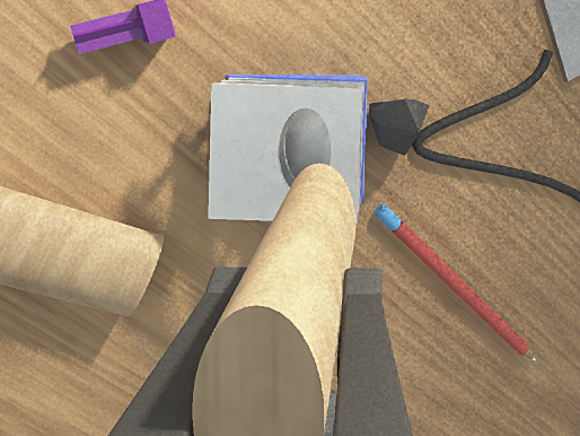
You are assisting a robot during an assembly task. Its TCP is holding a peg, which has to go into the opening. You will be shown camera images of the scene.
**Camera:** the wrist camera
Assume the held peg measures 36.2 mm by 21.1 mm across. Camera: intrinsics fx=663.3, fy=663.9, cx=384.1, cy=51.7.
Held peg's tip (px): (319, 224)
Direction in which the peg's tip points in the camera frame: [0.01, -0.09, 1.00]
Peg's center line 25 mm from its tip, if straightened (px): (309, 253)
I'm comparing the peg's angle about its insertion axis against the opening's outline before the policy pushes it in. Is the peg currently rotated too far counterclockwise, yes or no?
Yes.
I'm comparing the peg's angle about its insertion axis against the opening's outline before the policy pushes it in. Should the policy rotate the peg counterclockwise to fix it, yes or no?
No.
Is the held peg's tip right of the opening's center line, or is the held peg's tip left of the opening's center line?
Right
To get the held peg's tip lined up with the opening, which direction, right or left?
Left
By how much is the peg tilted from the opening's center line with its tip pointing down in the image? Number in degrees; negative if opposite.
-3
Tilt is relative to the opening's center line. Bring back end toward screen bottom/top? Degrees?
Toward screen top, 3°
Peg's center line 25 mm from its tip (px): (308, 258)
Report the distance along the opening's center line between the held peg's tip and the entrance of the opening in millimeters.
Unclear from nearly end-on: roughly 69 to 98 mm. A side view would settle it.
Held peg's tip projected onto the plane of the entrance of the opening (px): (339, 165)
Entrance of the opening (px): (304, 152)
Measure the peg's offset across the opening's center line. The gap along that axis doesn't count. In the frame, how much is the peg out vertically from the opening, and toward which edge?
5.5 mm, toward the bottom edge
